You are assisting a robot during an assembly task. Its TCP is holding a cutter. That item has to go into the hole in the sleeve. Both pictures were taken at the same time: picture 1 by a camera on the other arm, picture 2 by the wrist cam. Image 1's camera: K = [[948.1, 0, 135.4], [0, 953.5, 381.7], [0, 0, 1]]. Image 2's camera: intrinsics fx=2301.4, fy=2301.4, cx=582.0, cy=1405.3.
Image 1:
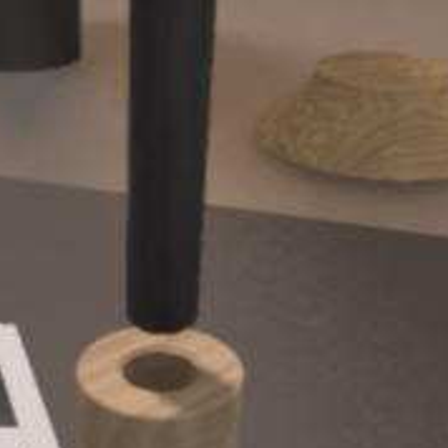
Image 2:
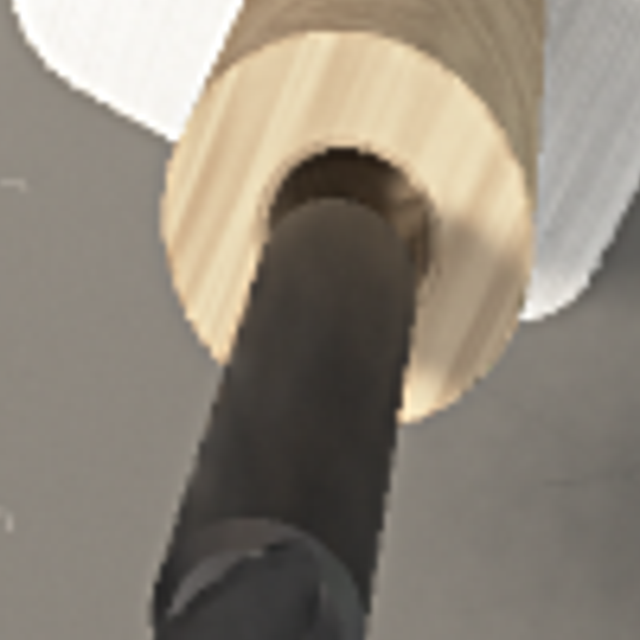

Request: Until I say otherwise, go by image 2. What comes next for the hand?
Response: It's lined up and straight, so push it straight in.
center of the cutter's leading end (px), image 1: (161, 320)
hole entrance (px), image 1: (160, 367)
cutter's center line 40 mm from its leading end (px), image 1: (170, 56)
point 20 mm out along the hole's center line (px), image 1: (163, 254)
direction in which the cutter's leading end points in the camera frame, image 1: [-0.02, 0.83, 0.56]
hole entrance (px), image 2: (348, 242)
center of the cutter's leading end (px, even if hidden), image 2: (339, 281)
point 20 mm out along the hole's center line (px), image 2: (325, 337)
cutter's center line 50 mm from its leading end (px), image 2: (267, 585)
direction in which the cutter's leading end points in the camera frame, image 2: [0.00, -0.68, 0.73]
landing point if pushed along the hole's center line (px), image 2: (348, 242)
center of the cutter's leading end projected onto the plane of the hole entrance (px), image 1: (160, 367)
